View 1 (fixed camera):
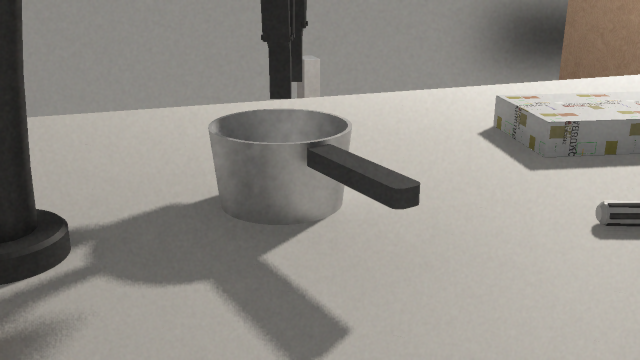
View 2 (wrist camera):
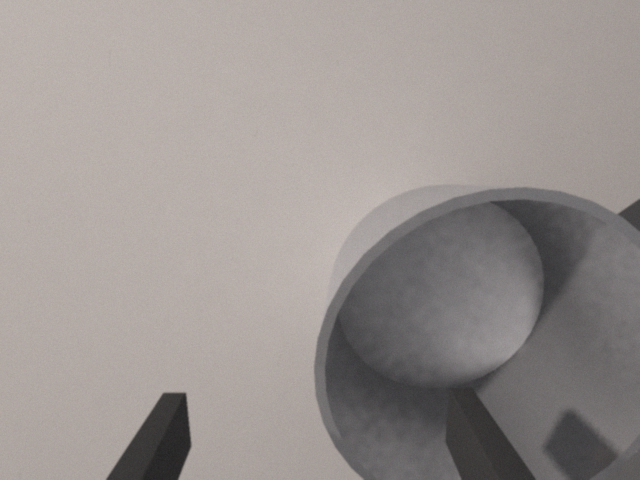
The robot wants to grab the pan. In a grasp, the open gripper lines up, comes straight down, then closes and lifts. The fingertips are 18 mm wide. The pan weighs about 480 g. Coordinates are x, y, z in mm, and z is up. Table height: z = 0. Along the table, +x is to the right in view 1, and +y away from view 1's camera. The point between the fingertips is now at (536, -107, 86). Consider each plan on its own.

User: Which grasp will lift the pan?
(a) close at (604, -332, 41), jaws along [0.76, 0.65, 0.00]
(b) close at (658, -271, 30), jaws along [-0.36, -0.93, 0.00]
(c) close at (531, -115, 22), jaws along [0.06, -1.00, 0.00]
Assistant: (c)
